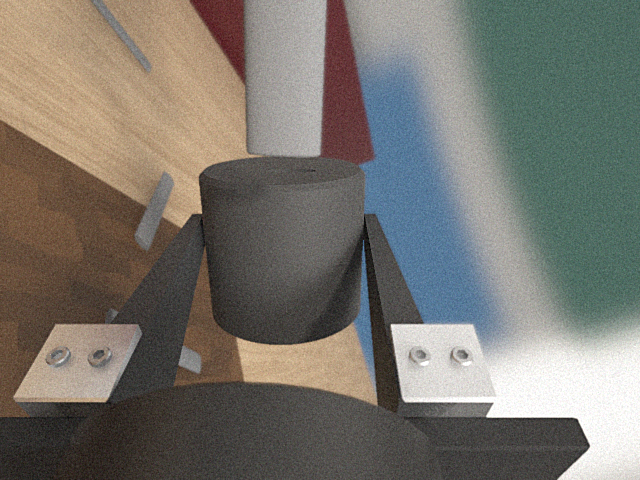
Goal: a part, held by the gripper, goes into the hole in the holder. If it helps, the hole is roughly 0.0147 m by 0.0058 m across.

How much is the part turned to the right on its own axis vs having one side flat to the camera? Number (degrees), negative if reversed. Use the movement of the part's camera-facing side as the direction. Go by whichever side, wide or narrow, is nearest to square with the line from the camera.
-4

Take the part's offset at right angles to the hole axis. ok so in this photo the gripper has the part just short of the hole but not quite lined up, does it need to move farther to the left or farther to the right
farther to the right

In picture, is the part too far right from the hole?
No

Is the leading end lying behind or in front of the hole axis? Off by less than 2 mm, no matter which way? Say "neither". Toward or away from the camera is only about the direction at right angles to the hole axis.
in front

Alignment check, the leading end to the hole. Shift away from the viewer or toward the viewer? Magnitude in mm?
46.1 mm away
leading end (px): (283, 155)
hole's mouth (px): (291, 170)
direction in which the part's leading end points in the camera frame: [-0.04, 0.94, 0.35]
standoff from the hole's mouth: 11.7 mm
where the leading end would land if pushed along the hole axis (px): (285, 214)
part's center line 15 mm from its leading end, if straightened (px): (280, 68)
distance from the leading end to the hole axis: 46.1 mm
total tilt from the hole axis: 2°
